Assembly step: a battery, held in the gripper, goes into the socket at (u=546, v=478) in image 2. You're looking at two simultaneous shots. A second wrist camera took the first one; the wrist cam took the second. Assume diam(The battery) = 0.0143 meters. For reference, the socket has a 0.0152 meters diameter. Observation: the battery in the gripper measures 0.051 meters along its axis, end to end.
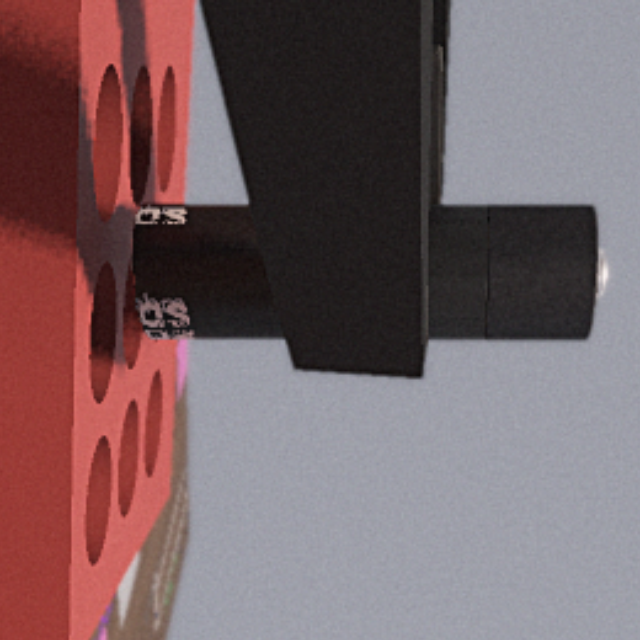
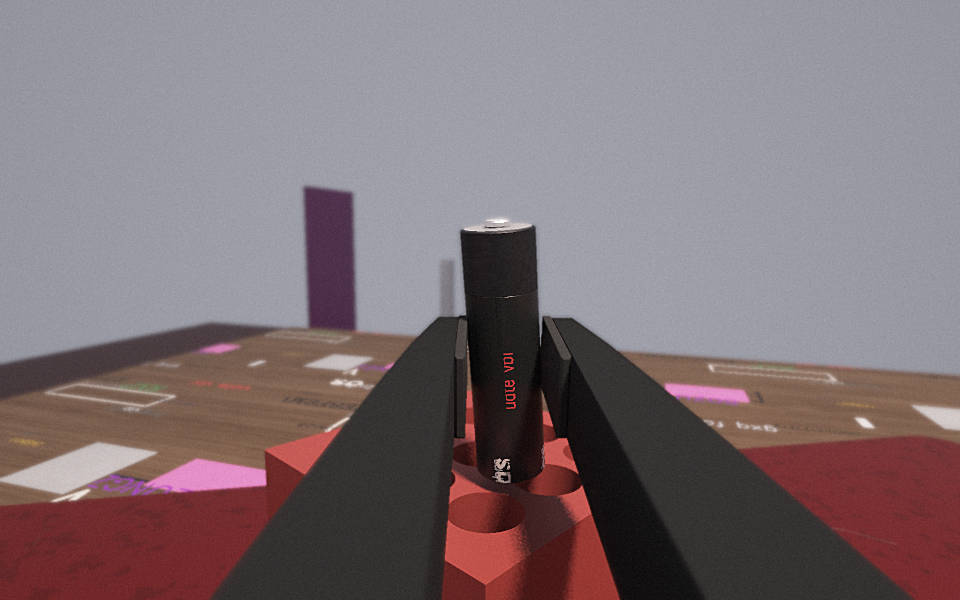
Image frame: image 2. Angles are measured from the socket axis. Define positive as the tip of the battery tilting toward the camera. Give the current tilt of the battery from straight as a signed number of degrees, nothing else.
-7

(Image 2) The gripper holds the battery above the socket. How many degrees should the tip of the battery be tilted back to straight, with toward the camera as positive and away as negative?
+7°

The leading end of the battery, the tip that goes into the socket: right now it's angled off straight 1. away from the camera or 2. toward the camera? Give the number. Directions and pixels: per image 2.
1

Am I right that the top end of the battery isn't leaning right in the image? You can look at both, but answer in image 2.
Yes

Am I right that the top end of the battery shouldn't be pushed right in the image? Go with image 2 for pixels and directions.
No

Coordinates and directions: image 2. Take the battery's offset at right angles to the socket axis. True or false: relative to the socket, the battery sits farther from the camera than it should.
False

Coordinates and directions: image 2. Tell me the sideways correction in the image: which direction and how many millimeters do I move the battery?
Right, 7.6 mm
